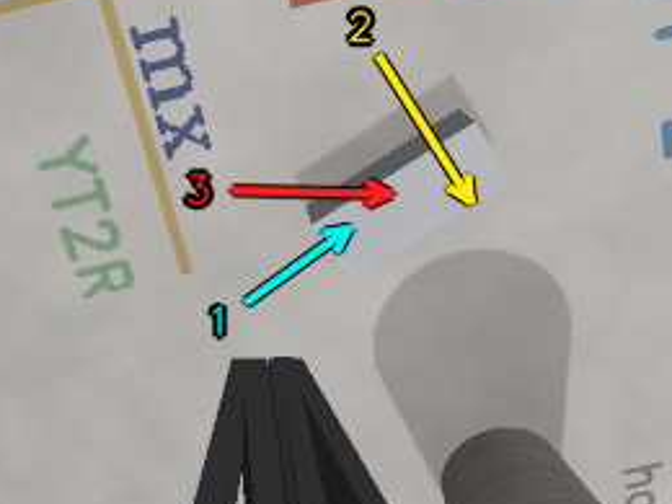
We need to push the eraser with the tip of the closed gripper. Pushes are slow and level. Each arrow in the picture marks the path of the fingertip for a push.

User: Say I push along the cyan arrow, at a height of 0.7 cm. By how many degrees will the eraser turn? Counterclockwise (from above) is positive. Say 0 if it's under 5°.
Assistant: 0
